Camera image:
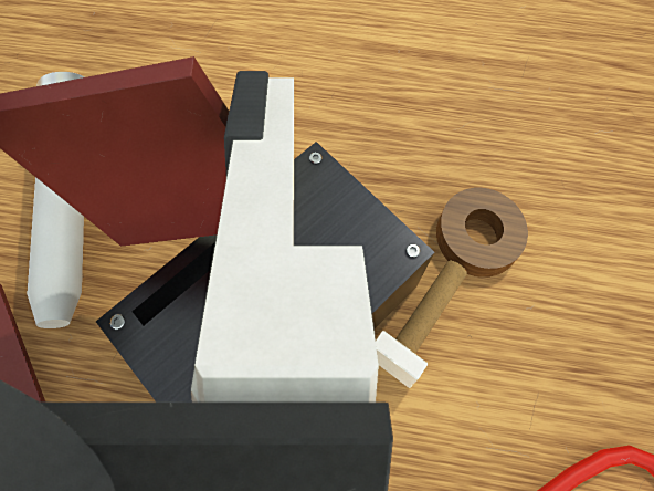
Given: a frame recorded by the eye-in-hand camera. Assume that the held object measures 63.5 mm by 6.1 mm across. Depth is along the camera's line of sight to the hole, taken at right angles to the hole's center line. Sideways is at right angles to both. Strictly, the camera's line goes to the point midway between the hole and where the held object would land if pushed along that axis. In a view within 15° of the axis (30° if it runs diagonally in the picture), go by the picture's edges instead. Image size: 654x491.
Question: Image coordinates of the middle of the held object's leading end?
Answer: (204, 228)

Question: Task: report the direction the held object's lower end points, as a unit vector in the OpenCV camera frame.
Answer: [0.28, 0.55, 0.79]

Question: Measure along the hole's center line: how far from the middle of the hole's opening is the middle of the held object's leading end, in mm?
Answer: 10 mm

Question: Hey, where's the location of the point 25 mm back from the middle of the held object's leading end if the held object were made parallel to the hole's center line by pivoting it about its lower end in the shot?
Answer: (195, 198)

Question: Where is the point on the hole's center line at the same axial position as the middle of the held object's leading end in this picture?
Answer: (208, 246)

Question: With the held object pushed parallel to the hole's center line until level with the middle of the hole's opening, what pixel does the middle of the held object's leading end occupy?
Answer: (208, 239)

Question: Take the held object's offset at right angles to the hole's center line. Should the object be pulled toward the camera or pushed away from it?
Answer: pulled

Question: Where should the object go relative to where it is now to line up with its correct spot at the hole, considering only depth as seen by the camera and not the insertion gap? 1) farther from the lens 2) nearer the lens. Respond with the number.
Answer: 2

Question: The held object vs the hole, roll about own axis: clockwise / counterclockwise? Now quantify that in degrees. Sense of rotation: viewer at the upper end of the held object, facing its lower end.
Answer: 43° clockwise

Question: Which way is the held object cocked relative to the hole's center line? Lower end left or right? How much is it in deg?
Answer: 14° right

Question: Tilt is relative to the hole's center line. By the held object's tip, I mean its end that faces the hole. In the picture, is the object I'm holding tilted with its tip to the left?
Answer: No

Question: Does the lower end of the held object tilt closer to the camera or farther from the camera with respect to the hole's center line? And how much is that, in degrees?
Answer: 10° closer

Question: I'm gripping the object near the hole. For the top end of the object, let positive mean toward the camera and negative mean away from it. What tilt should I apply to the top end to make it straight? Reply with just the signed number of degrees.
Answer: 10
